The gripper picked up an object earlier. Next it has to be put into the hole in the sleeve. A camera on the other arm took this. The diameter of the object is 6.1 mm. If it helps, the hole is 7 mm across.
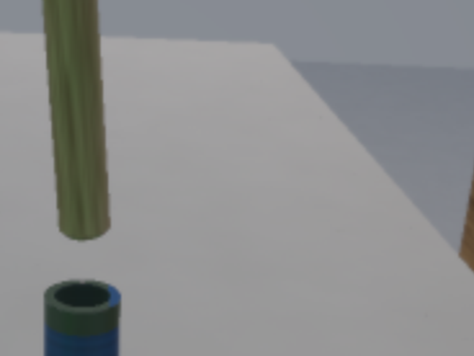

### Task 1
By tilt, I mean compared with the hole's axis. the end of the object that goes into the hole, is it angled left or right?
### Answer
right
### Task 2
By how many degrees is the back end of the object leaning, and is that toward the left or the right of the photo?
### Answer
4.4°, toward the left.
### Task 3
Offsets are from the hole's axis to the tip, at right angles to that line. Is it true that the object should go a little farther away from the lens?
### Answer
Yes
